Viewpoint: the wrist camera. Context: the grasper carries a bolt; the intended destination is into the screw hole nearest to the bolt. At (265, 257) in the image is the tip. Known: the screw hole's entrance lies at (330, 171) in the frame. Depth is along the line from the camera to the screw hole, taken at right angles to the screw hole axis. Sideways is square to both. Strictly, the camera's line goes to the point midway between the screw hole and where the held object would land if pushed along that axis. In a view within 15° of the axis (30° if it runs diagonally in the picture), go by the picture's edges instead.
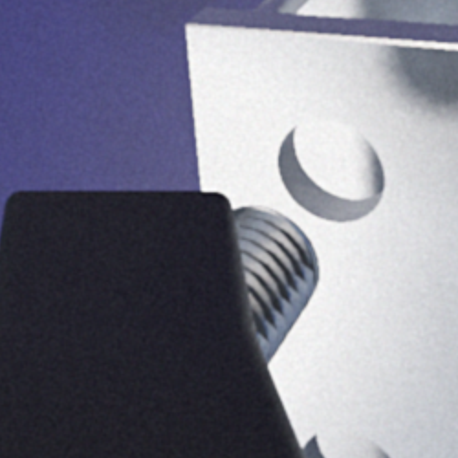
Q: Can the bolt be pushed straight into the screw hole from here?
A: Yes. It's lined up and straight, so slide it straight in.
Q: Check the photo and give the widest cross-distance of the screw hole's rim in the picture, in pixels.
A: 117 px
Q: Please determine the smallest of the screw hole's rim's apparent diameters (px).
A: 95 px
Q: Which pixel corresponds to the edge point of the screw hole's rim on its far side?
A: (302, 209)
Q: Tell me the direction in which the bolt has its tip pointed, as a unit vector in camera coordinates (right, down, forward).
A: [0.46, -0.27, 0.85]
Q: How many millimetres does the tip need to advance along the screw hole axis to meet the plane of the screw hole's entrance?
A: 25.6 mm
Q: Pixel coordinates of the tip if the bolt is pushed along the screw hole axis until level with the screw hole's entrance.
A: (329, 171)
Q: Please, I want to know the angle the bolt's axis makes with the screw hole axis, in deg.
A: 0 degrees
